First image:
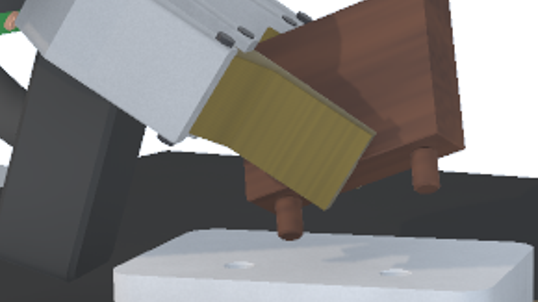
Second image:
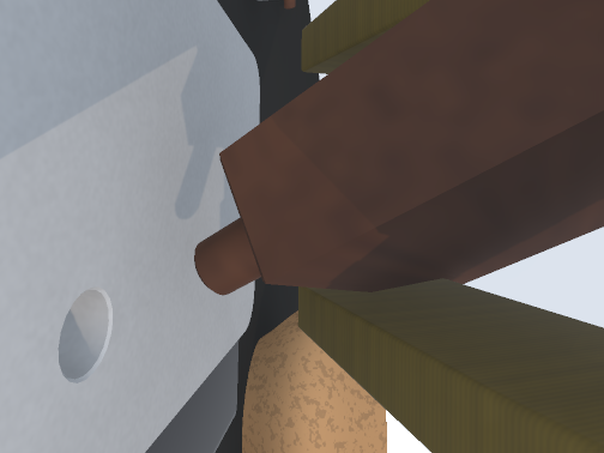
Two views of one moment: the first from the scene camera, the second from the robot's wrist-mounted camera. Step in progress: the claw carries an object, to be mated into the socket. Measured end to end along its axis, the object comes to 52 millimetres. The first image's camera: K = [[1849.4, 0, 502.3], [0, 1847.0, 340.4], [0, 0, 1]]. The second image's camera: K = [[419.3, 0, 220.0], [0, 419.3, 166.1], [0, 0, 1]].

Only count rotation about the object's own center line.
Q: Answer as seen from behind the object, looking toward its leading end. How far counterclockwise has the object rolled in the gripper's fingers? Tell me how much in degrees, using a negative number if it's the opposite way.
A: -15.4

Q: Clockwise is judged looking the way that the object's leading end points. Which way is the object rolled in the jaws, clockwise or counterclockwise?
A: Clockwise
